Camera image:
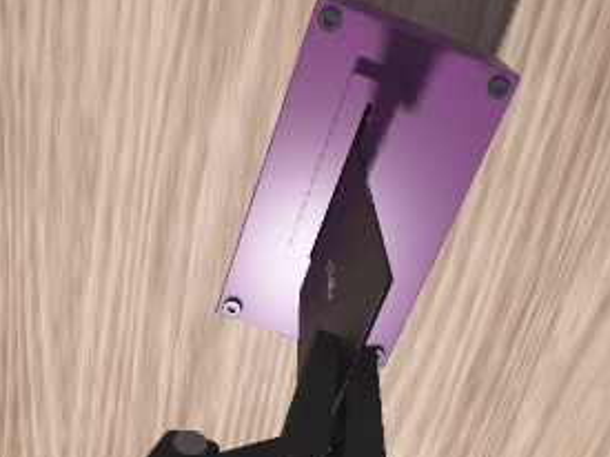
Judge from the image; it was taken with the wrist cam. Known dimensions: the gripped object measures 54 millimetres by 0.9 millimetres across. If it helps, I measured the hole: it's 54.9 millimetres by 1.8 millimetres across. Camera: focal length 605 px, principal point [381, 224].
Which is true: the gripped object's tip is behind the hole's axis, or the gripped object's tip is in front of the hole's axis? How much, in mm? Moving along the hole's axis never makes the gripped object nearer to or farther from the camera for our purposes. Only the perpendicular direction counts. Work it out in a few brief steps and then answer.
Tip at [327, 220], hole at [338, 185]
Gap along the axis ≈ 0.9 mm
Pushed straight in, it lands at [327, 218]
Its miss has a component of 35.0 px away from the viewer
Scale that way ≈ 2.95 px/mm
Offset = 35.0 / 2.95 = 11.9 mm
So: 11.9 mm behind
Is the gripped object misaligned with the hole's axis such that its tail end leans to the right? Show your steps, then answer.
Tip at [327, 220]
50 mm back along its center line: [332, 301]
If it were straight, that would be at [308, 299]
The difference has a component of 24.3 px to the right
At about 4.14 px/mm, that's 24.3 / 4.14 = 5.9 mm
Its tail end leans asin(5.9 / 50) = 7° that way, so its tip points to the left
So: Yes
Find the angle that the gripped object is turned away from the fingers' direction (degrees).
7
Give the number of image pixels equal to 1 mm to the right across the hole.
3.2
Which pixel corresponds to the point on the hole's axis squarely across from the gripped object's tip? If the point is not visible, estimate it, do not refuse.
[338, 186]
